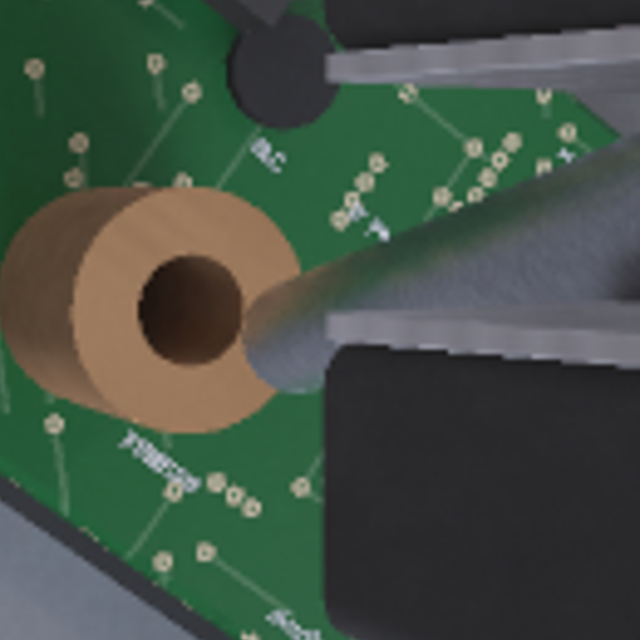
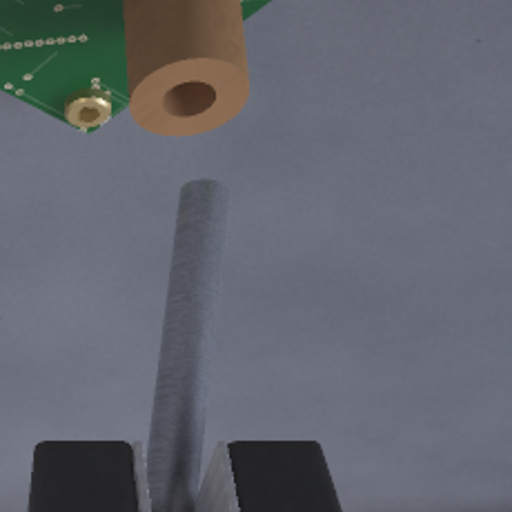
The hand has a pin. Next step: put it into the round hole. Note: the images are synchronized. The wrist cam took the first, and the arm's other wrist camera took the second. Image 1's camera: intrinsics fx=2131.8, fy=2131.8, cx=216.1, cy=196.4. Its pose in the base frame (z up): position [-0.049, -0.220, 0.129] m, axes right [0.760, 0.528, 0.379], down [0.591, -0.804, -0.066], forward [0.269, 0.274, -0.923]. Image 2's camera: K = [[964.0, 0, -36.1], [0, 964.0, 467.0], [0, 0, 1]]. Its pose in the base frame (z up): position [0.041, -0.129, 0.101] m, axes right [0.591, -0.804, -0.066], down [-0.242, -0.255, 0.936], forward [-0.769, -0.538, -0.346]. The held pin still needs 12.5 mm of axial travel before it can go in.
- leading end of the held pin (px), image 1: [295, 337]
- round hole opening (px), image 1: [191, 310]
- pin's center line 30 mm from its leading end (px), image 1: [572, 245]
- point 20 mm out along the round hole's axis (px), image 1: [340, 333]
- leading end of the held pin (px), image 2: [205, 193]
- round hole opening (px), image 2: [188, 99]
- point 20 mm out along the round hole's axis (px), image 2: [202, 261]
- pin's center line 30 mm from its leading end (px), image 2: [172, 465]
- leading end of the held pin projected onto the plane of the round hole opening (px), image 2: [196, 94]
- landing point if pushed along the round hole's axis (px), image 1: [207, 322]
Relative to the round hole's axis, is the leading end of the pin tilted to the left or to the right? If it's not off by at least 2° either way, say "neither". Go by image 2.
right
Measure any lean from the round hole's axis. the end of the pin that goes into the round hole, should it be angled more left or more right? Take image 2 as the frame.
left
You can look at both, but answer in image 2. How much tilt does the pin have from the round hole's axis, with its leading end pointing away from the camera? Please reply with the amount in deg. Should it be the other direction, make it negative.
-0.6
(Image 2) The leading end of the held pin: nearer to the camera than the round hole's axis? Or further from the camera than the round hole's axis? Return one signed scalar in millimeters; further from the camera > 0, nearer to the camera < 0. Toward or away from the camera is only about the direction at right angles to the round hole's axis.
-0.7
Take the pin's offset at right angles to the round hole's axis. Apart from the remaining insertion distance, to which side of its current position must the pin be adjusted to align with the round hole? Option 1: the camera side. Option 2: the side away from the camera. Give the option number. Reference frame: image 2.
2
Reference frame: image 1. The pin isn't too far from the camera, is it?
Yes, it is.
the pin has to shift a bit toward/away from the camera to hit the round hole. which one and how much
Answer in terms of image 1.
toward, 1.0 mm
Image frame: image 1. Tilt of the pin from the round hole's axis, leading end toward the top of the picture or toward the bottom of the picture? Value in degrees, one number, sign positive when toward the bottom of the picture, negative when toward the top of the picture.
8.8
